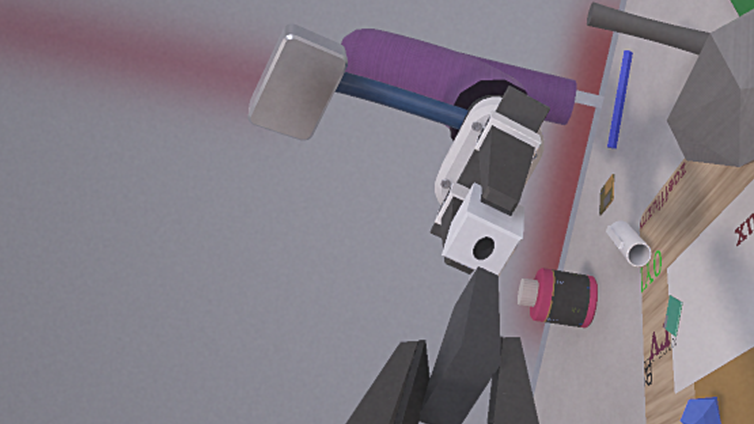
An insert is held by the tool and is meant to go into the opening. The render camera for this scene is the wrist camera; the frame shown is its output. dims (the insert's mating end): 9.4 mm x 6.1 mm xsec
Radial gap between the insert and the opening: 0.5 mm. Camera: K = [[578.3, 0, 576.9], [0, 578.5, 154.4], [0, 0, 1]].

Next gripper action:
It's lined up and straight, so slide it straight in.

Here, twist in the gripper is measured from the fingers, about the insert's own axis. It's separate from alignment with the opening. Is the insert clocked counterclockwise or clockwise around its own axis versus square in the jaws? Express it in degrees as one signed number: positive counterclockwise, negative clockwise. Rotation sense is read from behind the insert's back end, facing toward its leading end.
-31

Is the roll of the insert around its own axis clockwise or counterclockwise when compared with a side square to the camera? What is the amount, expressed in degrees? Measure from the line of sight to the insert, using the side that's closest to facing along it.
clockwise, 18 degrees
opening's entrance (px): (483, 248)
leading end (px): (478, 278)
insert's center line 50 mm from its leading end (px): (458, 389)
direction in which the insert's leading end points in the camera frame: [-0.06, -0.35, 0.93]
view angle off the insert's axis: 33 degrees
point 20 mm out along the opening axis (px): (478, 279)
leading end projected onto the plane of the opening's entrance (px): (483, 248)
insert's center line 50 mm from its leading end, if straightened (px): (458, 389)
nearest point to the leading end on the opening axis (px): (478, 278)
